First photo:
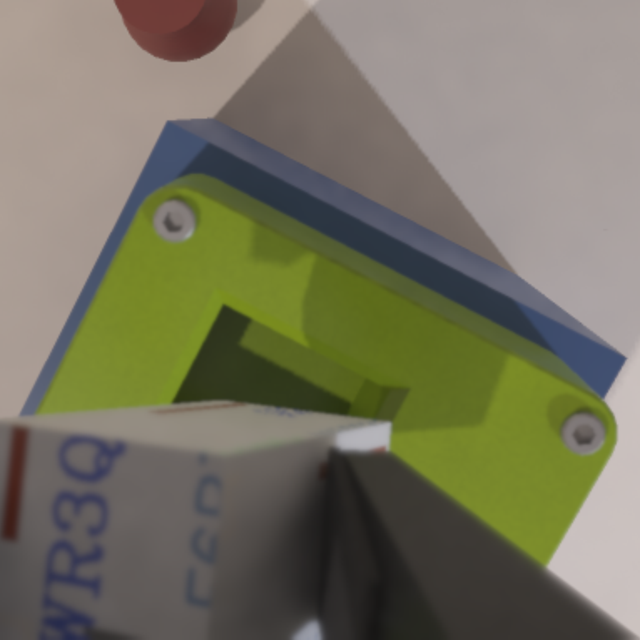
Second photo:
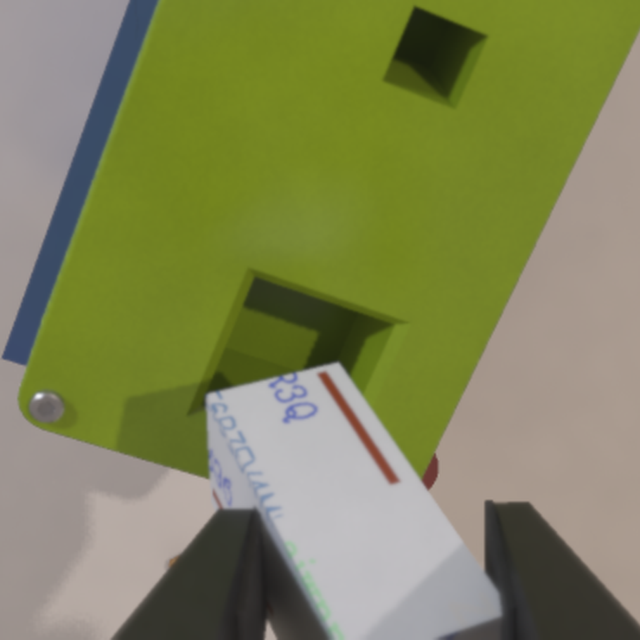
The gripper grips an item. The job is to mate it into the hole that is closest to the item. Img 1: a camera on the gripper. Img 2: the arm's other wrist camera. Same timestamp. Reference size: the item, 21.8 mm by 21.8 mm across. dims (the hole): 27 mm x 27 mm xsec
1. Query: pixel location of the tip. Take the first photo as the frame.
(295, 500)
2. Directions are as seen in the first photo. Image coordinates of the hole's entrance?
(263, 431)
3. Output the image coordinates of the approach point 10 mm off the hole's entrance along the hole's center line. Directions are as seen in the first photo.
(260, 450)
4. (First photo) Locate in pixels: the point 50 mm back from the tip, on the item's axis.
(115, 561)
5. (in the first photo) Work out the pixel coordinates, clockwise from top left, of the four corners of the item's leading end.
(222, 400), (390, 422), (374, 606), (205, 574)
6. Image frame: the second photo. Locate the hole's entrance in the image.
(298, 370)
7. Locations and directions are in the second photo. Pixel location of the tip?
(274, 432)
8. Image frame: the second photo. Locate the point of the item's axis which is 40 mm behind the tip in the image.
(377, 611)
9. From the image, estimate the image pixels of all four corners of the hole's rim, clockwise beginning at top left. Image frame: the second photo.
(254, 280), (396, 329), (339, 454), (200, 410)
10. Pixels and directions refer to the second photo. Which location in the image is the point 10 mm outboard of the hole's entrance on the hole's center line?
(301, 397)
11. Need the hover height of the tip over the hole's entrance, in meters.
0.0244 m
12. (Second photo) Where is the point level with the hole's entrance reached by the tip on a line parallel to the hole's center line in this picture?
(270, 363)
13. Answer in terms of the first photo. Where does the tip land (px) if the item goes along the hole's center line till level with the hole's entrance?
(296, 446)
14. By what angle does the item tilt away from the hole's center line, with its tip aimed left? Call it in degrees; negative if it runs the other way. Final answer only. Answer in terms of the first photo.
-18.1
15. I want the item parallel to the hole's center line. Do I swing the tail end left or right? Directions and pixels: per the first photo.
Right
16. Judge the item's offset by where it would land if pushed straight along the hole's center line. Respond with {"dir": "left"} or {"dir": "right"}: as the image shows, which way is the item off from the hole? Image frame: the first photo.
{"dir": "right"}
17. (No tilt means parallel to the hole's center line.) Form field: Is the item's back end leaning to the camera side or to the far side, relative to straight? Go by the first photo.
The back end leans 10.2° to the camera side.
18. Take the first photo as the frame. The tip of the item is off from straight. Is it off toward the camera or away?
away
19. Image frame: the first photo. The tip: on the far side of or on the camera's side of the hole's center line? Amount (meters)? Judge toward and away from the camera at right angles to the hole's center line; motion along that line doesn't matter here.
Far side, 0.0017 m
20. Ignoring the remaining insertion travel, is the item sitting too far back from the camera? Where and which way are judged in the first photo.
Yes.
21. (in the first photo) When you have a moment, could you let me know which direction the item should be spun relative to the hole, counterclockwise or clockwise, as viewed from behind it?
Clockwise
